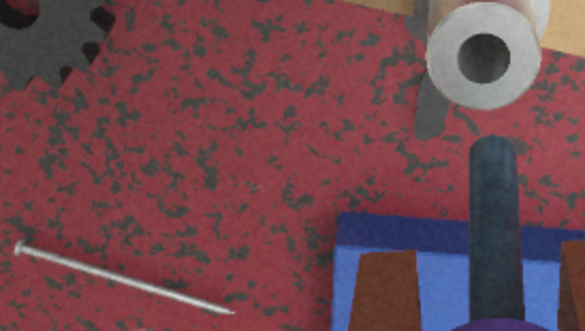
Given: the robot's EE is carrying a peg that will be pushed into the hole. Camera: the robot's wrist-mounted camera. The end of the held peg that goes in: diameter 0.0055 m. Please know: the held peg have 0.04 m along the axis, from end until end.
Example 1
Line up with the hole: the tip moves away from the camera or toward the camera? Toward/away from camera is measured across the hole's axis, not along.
Toward
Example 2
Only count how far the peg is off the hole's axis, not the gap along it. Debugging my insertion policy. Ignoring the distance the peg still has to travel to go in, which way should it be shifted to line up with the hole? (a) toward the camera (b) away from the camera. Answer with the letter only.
a
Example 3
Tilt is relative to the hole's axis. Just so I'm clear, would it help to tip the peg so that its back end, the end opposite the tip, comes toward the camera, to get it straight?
Yes
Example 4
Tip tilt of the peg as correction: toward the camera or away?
As correction, the tip should be tilted 10° away from the camera.
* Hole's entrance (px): (483, 58)
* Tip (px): (492, 154)
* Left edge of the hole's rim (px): (456, 60)
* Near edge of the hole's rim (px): (482, 33)
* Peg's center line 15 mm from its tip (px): (494, 239)
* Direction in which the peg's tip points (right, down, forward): [0.04, -0.69, 0.72]
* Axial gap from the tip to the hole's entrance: 6.9 mm
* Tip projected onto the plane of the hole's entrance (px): (491, 128)
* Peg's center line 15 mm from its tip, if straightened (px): (496, 219)
